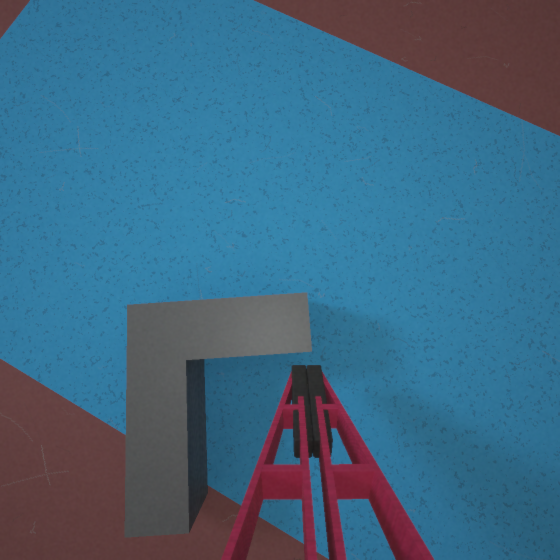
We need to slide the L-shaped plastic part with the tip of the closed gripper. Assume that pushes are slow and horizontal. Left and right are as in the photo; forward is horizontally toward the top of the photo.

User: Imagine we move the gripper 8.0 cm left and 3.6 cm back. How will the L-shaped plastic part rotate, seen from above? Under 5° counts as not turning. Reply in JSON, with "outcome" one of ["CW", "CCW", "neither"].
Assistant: {"outcome": "CW"}

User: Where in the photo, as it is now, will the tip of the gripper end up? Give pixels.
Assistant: [133, 452]

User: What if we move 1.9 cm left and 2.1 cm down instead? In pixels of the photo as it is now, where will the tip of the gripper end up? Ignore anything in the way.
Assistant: [268, 367]

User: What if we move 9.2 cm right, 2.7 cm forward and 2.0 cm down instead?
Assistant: [469, 316]

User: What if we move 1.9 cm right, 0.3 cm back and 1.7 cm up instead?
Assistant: [354, 385]
